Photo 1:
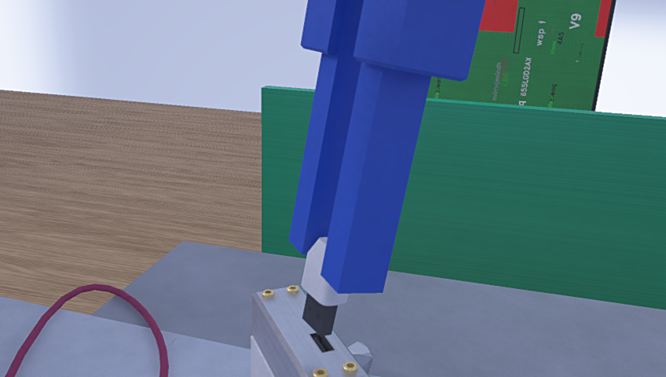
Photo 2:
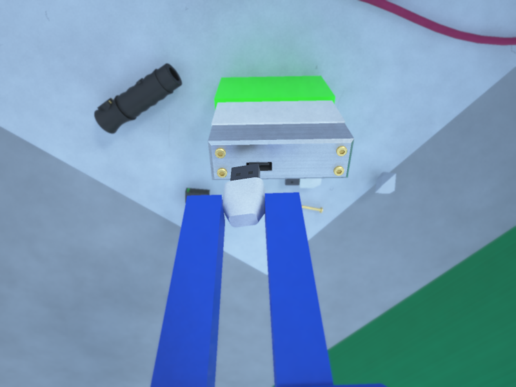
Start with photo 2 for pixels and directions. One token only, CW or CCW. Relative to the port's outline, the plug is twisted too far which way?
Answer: CCW
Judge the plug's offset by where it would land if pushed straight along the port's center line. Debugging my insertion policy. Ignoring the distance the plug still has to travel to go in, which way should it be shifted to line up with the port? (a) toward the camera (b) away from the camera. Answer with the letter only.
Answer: b
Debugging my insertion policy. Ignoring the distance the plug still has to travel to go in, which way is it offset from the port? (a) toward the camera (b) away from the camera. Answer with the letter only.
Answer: a
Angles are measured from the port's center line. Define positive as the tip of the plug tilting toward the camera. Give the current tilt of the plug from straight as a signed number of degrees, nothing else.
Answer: 10
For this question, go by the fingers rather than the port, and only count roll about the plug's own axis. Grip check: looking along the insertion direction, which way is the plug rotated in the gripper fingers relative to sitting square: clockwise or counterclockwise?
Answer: Counterclockwise
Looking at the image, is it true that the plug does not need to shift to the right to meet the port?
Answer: No
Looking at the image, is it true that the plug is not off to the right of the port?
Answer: Yes
